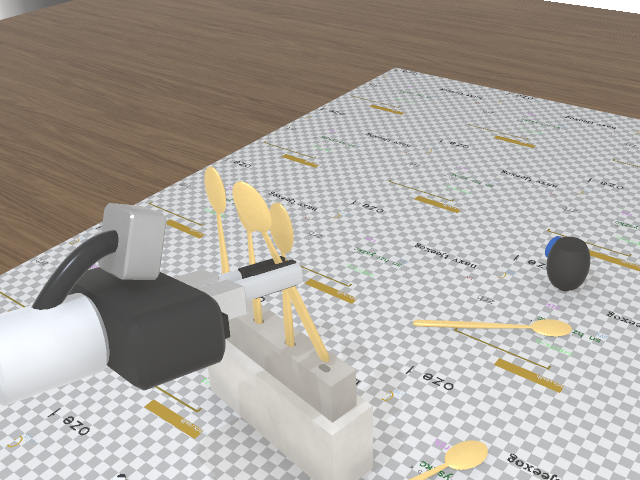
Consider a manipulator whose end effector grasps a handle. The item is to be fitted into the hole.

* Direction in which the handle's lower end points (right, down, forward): [0.35, 0.80, 0.49]
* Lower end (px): [326, 360]
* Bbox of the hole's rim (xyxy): [318, 363, 330, 372]
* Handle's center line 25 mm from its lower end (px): [314, 337]
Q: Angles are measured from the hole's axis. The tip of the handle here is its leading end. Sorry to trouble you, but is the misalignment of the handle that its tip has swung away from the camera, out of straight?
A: No
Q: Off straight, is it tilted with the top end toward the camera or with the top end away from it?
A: Top away
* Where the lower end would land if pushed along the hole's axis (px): [326, 365]
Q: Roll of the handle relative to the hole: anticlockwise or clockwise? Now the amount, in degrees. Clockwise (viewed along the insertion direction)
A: Unclear from this view: probably between 1° clockwise and 30° anticlockwise. A closer look or another angle would help.
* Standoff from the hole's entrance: 4.6 mm
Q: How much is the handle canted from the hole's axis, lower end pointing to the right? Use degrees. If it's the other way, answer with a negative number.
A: 18
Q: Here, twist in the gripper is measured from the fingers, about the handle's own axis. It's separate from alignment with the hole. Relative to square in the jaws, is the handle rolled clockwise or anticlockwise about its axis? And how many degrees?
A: Hard to tell from this view: somewhere between 1° clockwise and 29° anticlockwise. I'd look again from closer, or from another side.
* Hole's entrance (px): [324, 368]
